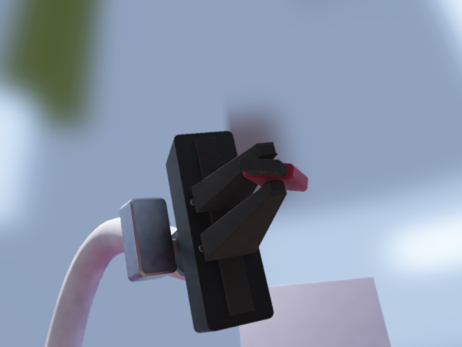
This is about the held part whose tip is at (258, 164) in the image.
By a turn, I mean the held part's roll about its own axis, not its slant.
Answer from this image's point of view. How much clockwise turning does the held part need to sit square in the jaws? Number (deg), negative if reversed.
-22
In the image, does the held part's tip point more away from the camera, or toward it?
Toward
